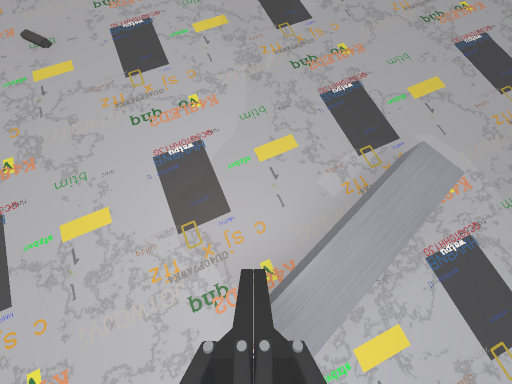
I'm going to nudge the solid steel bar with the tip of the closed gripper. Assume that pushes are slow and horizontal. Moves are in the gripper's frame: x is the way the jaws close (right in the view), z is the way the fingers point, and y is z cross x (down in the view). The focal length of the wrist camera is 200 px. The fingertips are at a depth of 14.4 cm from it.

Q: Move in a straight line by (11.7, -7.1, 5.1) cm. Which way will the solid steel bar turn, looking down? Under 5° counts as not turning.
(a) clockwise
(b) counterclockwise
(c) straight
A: c
